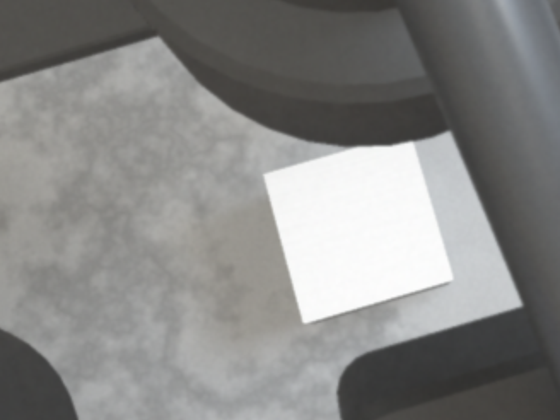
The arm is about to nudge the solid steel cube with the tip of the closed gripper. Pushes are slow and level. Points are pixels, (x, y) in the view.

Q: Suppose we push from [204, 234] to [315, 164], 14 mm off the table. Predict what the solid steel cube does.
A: It slides, and turns clockwise by about 40° (seen from above).
